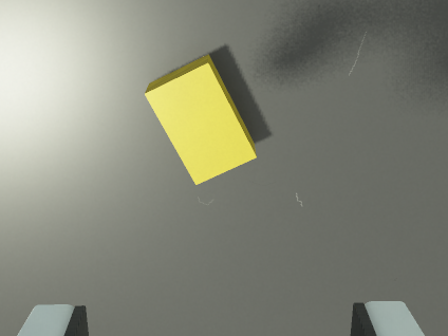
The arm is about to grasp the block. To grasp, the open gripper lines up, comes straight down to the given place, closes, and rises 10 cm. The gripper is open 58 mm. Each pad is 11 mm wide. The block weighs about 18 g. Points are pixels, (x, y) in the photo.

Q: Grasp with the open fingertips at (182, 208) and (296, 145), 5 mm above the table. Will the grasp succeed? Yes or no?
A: No
